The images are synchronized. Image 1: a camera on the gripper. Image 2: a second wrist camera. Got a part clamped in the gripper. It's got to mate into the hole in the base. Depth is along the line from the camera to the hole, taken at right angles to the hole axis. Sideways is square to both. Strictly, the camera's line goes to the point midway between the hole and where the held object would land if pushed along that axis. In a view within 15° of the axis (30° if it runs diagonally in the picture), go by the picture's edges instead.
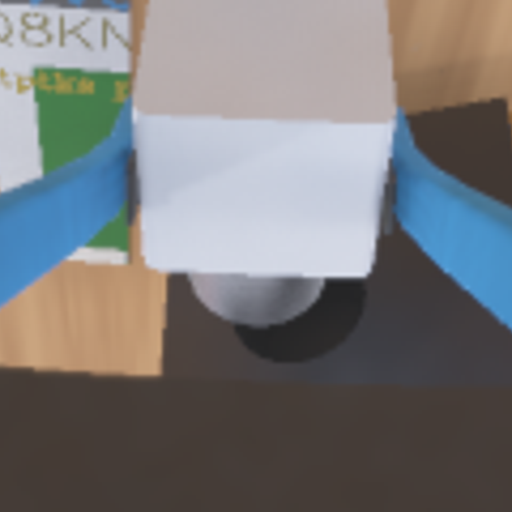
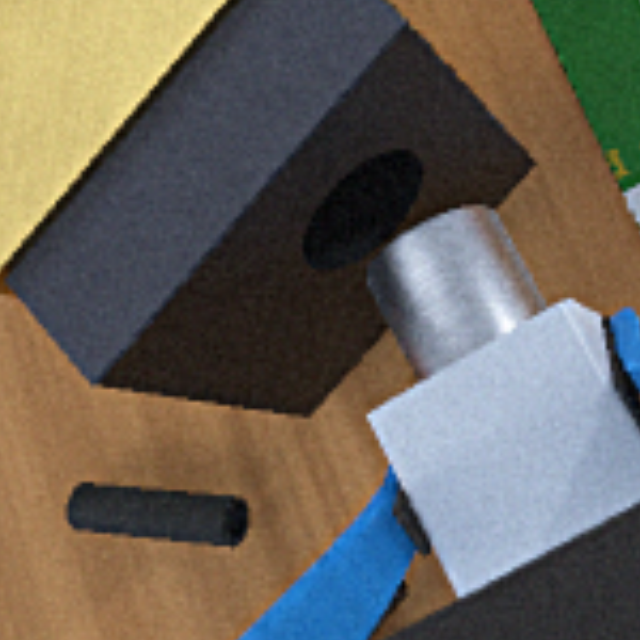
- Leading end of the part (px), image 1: [257, 273]
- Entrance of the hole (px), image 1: [297, 301]
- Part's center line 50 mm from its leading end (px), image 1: [266, 48]
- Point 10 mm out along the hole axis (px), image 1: [282, 272]
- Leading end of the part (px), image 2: [429, 243]
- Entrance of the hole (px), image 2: [364, 211]
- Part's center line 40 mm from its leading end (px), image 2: [552, 473]
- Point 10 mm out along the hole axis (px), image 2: [405, 251]
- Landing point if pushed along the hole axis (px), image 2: [376, 192]
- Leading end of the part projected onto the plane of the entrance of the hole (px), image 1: [277, 310]
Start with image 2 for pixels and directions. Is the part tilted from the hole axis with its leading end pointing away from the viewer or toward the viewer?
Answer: Toward
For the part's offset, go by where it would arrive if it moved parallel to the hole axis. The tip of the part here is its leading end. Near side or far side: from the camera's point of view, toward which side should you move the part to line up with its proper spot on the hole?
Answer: Far side
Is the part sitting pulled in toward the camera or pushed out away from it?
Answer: Pulled in toward the camera, 1.6 mm.
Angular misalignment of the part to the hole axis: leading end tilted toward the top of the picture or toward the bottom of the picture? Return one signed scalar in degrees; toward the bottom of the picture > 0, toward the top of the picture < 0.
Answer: -17
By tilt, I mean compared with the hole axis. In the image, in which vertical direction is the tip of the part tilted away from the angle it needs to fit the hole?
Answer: Up
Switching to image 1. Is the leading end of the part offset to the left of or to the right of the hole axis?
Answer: Left
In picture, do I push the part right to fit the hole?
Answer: Yes
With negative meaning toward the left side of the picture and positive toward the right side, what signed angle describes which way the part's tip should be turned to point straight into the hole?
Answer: +19°
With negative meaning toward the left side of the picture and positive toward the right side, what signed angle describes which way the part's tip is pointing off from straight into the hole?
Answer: -19°
